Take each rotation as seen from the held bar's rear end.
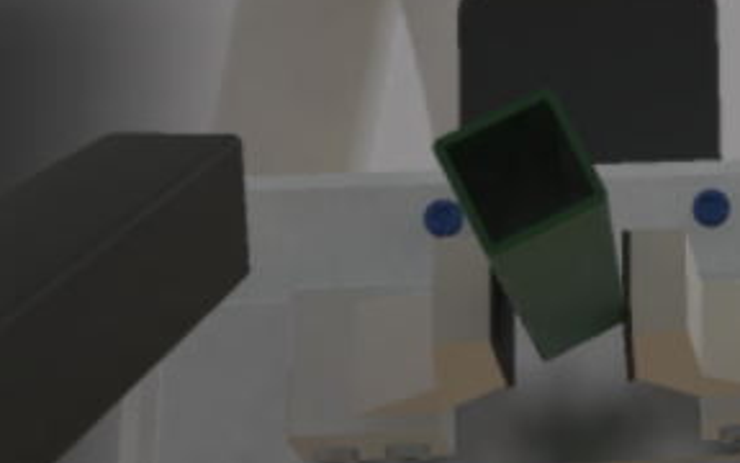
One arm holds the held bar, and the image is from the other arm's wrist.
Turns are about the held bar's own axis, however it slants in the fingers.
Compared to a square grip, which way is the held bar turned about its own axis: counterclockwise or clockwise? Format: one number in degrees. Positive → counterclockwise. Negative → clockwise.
-25
